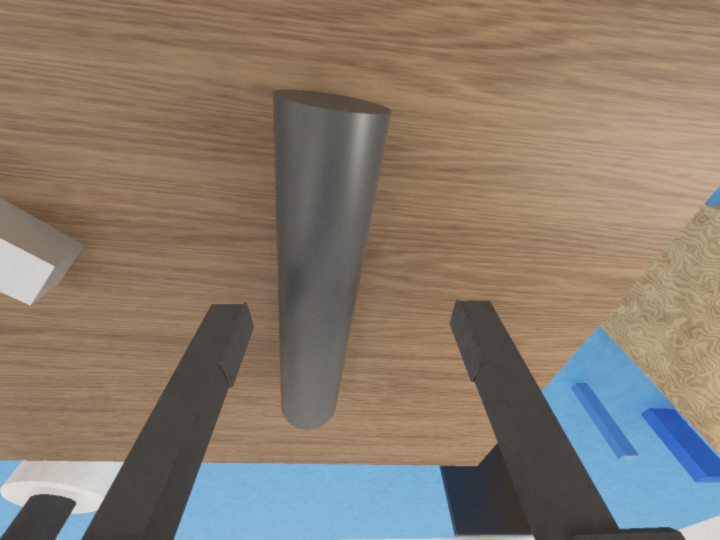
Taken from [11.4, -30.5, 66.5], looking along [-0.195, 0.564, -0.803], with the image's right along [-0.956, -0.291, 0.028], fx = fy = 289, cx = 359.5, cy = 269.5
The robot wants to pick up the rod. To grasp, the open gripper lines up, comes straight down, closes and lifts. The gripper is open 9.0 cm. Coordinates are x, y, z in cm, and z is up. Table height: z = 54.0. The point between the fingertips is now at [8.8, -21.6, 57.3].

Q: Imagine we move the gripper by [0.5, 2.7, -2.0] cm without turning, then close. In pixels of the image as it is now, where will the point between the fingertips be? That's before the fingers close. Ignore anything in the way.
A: [330, 319]

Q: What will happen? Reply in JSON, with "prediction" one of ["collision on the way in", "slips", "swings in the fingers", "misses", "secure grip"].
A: {"prediction": "secure grip"}

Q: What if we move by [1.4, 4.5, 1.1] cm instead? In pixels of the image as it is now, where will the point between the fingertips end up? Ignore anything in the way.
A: [301, 386]

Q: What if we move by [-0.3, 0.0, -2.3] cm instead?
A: [357, 282]

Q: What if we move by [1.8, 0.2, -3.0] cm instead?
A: [317, 268]

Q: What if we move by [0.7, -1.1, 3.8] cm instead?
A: [342, 371]
